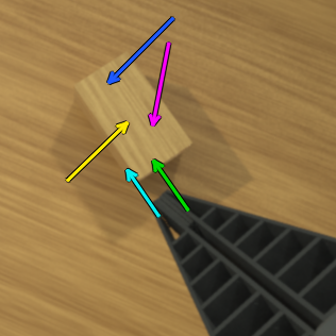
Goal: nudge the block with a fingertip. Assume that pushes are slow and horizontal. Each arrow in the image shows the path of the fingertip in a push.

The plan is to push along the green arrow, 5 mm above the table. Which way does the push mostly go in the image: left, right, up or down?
up

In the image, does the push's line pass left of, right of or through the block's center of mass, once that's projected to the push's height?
Through it

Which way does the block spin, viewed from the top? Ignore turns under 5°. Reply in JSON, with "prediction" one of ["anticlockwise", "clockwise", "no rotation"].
{"prediction": "no rotation"}
